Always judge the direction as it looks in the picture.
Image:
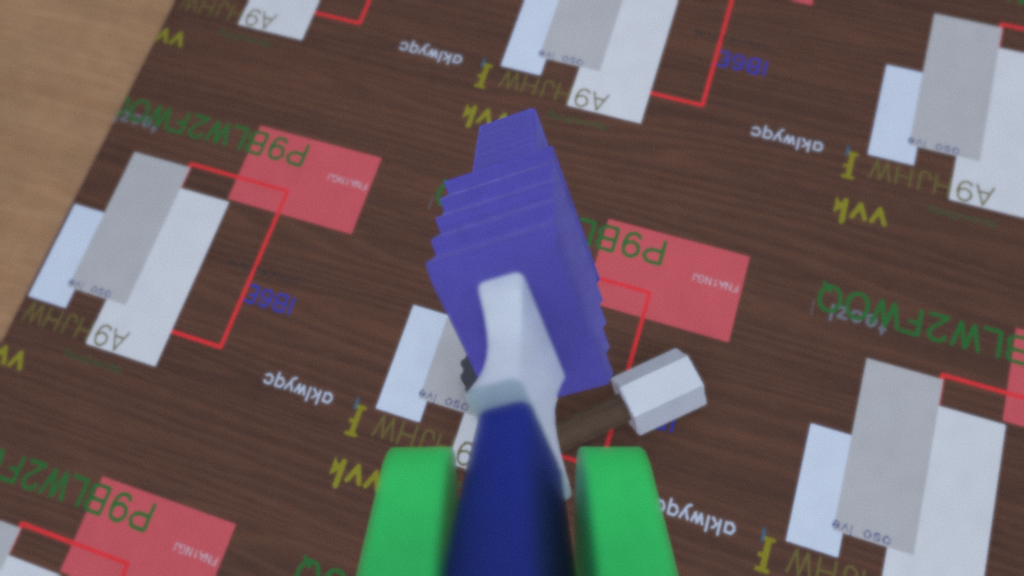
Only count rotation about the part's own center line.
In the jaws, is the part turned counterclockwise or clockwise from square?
Counterclockwise
